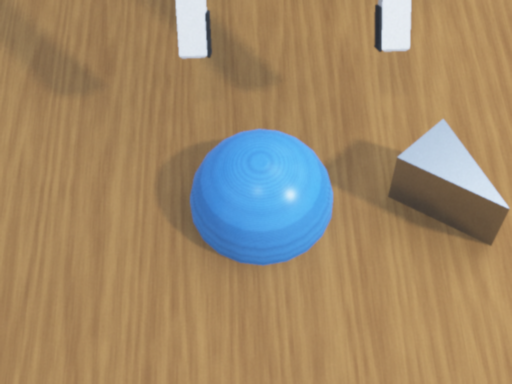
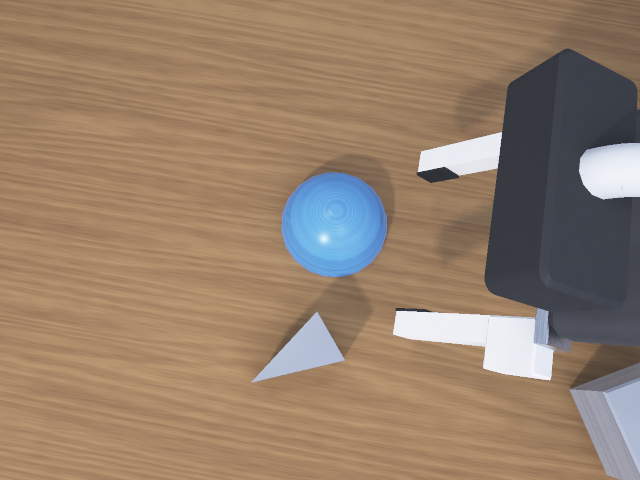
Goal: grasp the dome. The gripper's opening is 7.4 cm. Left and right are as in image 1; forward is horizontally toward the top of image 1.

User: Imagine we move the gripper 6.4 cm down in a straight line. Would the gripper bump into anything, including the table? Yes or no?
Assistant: Yes
